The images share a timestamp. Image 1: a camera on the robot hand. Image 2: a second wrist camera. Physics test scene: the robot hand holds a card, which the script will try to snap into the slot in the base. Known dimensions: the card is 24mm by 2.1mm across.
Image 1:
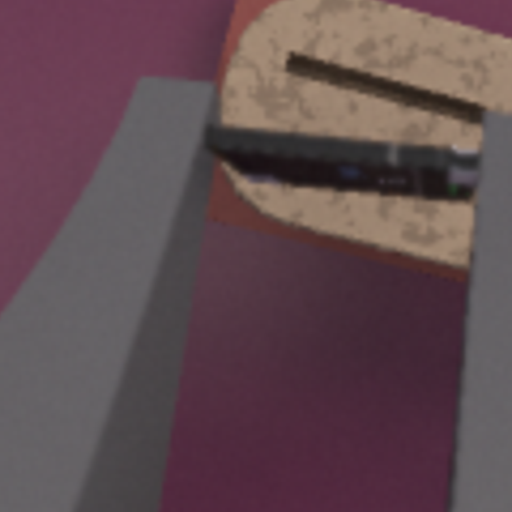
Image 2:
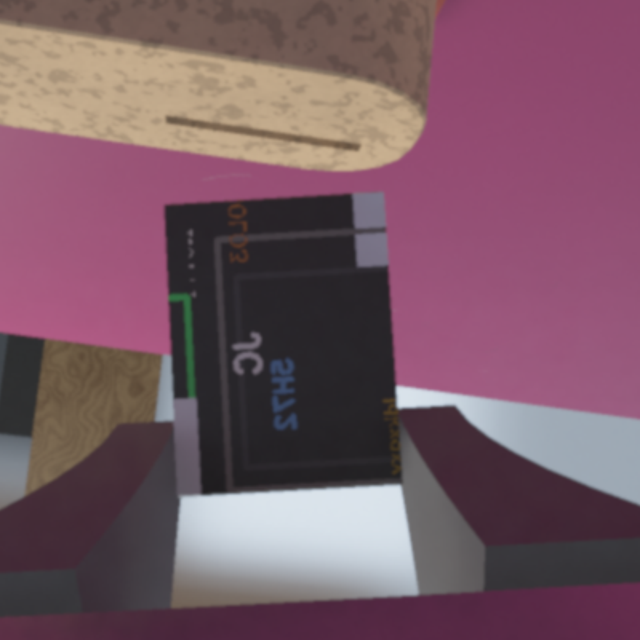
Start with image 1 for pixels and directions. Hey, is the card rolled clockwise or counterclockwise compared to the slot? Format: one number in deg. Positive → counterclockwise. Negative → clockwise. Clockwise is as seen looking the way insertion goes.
8

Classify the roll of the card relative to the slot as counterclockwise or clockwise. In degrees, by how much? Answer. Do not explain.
8° counterclockwise

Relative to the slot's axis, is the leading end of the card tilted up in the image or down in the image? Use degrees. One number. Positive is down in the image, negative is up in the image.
4

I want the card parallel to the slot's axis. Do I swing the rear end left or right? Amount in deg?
8° right

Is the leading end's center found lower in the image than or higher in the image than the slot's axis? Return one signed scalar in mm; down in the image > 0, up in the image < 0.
12
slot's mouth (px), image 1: x=387, y=89
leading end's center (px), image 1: x=362, y=184
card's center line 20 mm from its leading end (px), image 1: x=351, y=163
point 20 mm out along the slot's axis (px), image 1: x=409, y=72
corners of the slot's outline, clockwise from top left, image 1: x=289, y=50, x=488, y=106, x=483, y=127, x=283, y=72
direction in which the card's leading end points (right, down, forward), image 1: [-0.11, 0.11, 0.99]
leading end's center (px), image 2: x=273, y=199
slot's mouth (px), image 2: x=264, y=133
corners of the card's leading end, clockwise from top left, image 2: x=163, y=203, x=383, y=190, x=382, y=196, x=166, y=208
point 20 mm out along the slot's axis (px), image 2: x=247, y=290
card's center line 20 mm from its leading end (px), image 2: x=284, y=380
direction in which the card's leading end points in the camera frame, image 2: [-0.06, -1.00, 0.08]
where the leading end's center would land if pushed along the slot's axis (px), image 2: x=285, y=93
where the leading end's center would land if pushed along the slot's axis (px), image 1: x=352, y=187
